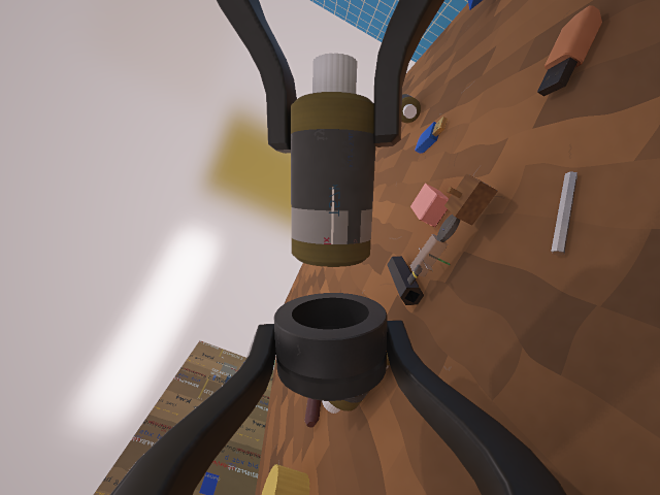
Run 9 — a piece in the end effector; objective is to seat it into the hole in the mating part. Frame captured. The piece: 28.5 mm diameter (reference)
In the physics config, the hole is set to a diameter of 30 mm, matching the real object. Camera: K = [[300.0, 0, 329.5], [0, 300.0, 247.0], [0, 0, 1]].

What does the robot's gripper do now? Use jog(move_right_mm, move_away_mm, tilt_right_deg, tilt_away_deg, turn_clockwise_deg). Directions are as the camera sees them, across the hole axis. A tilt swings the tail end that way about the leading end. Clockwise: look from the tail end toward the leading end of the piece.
jog(-0.7, 2.8, -3, 1, 0)

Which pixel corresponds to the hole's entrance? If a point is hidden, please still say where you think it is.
(330, 311)

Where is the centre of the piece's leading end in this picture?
(330, 257)

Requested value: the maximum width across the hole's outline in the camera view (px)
77 px

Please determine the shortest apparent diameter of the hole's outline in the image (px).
31 px

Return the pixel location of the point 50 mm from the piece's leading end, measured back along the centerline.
(333, 111)

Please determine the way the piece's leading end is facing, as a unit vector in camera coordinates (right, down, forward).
[-0.02, 0.98, 0.21]

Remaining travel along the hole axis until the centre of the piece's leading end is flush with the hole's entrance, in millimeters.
22.2 mm

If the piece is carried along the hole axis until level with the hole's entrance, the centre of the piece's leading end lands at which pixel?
(332, 314)
